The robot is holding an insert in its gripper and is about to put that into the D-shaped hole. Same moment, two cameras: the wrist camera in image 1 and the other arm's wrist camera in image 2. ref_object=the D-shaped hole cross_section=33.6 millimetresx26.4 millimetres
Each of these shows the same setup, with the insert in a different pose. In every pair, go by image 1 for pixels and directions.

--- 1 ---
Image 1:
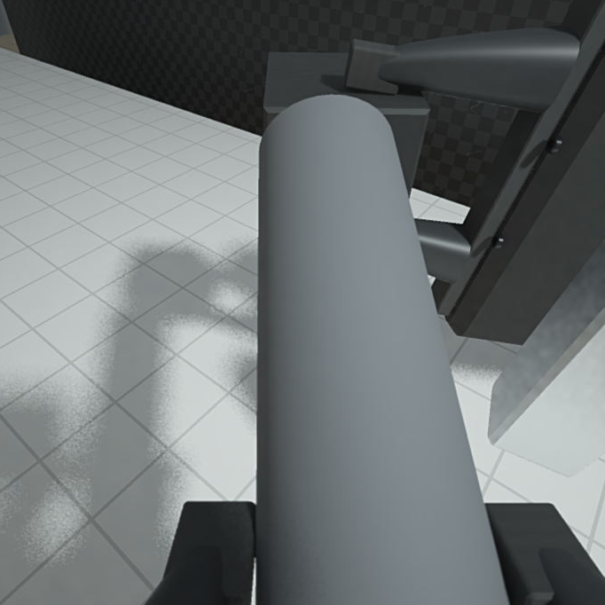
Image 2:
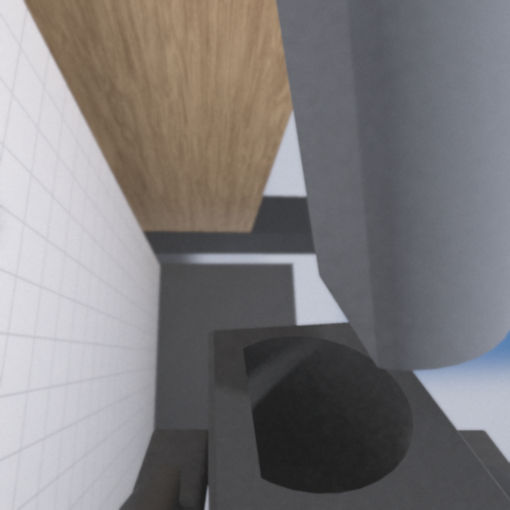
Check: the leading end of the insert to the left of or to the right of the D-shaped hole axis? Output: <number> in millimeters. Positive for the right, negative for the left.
-2.3
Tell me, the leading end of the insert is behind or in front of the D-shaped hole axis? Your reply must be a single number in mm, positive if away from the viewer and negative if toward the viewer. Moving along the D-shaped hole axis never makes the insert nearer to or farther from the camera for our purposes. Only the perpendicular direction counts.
-17.1
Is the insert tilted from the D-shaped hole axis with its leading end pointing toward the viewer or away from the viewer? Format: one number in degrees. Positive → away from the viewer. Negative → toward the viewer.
-13
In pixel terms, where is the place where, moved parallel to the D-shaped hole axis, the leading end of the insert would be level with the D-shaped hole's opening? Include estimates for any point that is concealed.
[322, 129]
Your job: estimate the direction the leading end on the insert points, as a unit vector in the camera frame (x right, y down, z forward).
[-0.02, -0.83, 0.56]

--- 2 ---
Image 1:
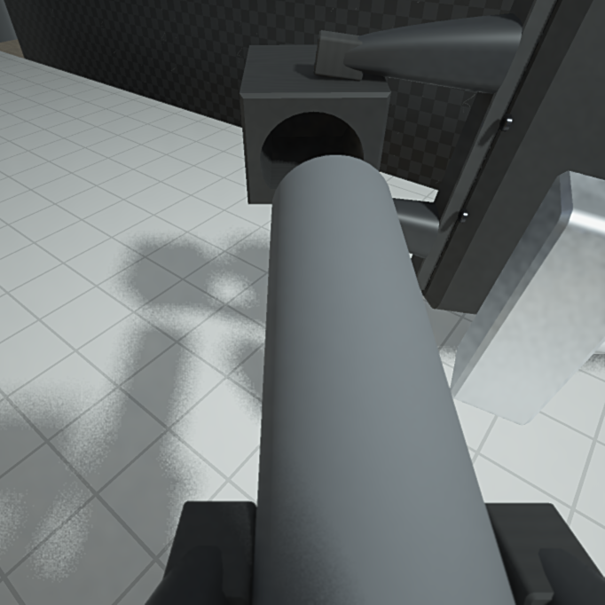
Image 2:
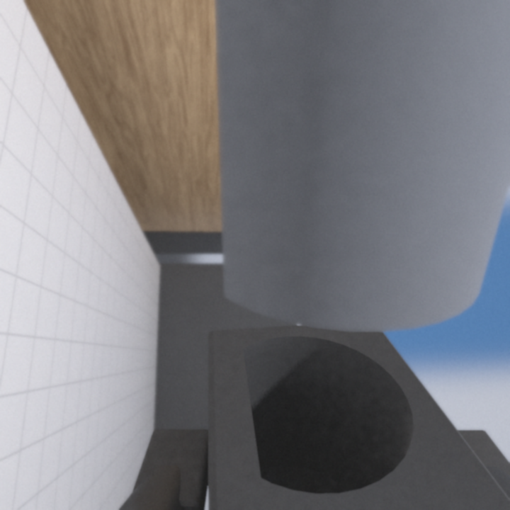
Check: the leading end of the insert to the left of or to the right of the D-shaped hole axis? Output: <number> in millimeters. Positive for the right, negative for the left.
4.5
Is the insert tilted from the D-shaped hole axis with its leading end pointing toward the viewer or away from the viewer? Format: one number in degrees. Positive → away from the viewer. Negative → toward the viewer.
0
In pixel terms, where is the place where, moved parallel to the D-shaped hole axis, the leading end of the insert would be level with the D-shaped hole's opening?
[325, 162]
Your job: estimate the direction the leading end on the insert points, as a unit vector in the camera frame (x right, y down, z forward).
[0.01, -0.69, 0.73]

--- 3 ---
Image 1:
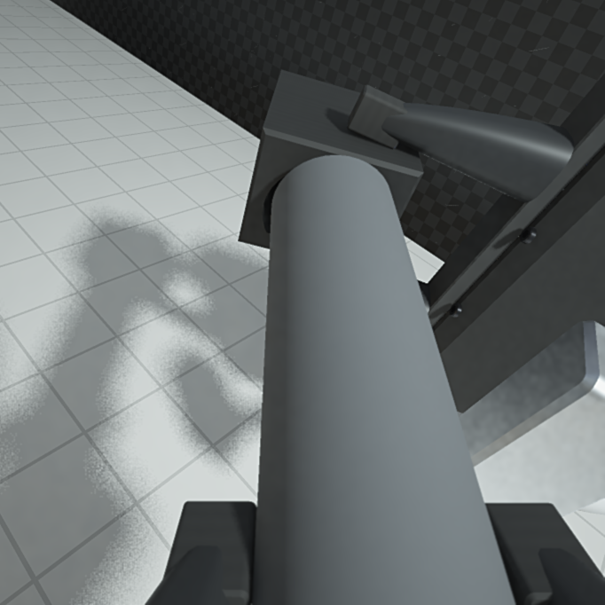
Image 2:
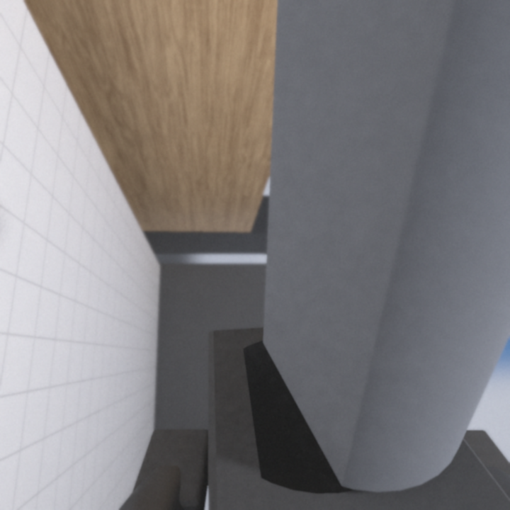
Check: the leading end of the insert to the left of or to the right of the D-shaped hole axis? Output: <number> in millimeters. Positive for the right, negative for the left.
3.4
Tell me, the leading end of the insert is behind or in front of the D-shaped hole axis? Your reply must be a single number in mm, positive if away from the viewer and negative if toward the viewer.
-5.4
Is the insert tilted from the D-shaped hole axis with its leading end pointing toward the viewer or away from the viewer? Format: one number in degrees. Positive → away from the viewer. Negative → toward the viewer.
-1
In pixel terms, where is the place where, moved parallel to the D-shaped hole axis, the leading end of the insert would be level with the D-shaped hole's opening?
[331, 203]
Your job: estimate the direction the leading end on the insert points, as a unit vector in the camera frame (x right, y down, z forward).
[0.01, -0.69, 0.73]

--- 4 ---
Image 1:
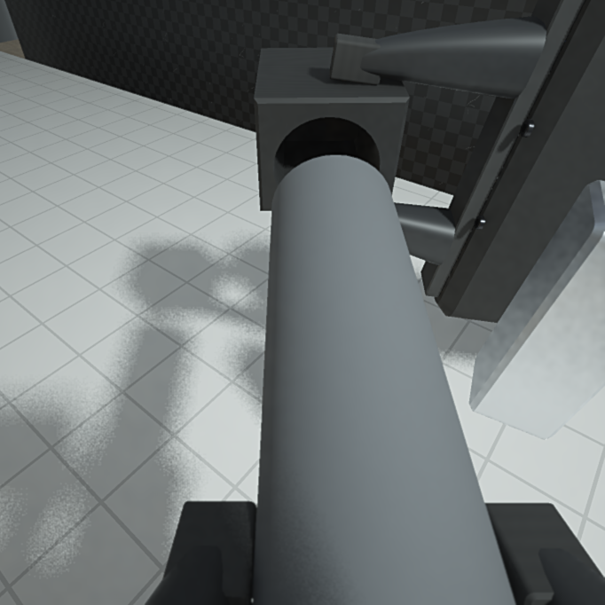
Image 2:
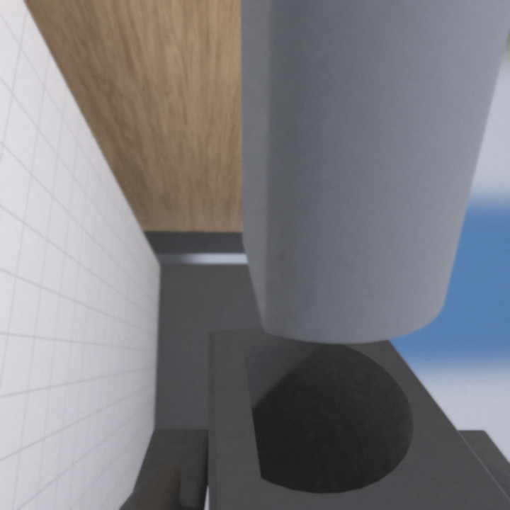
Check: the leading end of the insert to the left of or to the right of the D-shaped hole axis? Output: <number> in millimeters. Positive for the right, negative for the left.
0.0
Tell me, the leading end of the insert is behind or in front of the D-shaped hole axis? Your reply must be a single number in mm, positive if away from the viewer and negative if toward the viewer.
0.0
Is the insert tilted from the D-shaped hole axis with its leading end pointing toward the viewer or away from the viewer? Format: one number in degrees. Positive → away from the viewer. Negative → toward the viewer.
0
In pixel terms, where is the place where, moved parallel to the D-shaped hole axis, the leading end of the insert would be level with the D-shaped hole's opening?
[326, 169]
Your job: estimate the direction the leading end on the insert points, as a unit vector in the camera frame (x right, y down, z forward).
[0.01, -0.69, 0.73]

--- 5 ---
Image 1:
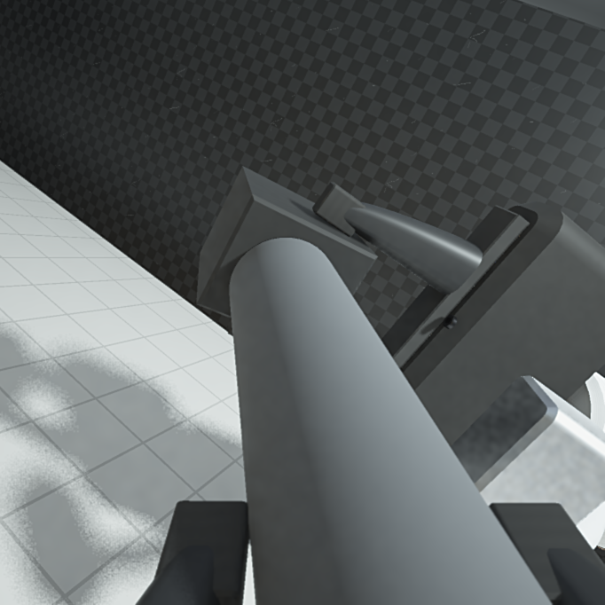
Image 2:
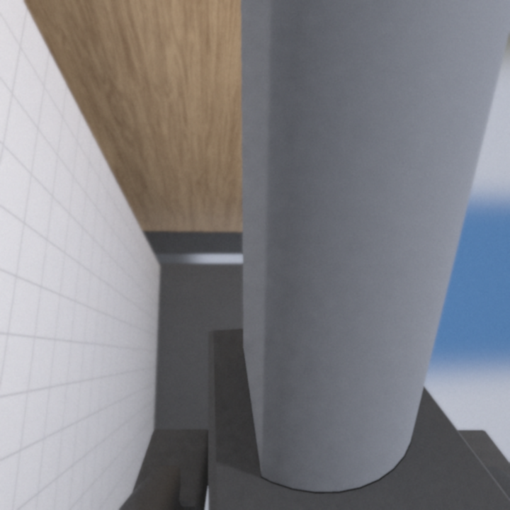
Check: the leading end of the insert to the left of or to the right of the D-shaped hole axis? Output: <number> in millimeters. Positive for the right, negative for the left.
0.0
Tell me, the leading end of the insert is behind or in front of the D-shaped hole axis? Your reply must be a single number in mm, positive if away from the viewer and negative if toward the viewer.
0.0
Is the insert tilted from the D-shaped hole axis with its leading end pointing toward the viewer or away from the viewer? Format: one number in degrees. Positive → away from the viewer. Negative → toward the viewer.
0
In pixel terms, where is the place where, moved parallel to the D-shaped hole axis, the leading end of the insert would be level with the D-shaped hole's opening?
[283, 288]
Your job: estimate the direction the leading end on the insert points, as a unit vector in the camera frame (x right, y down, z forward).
[-0.14, -0.41, 0.90]

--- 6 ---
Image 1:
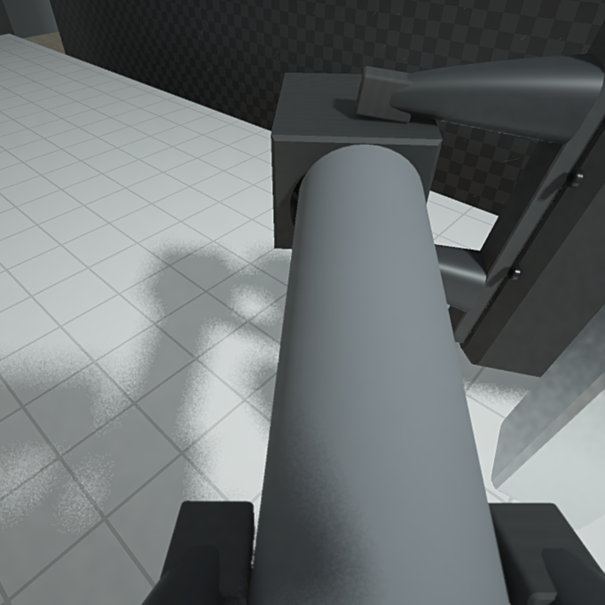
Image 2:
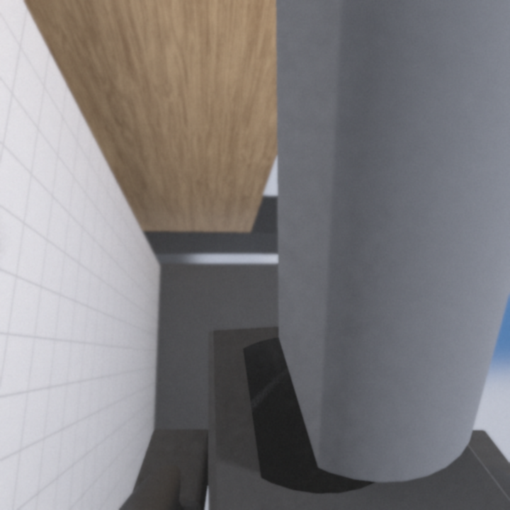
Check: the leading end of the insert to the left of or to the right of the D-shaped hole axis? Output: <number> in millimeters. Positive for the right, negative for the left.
3.6
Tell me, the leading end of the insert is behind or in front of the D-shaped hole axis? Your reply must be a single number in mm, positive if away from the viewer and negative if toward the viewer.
-6.1
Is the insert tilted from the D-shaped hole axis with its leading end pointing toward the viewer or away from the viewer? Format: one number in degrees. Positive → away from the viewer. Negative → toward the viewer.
-2
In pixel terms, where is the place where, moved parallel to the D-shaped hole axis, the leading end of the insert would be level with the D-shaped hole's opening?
[358, 191]
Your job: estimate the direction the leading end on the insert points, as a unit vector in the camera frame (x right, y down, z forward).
[0.10, -0.71, 0.69]
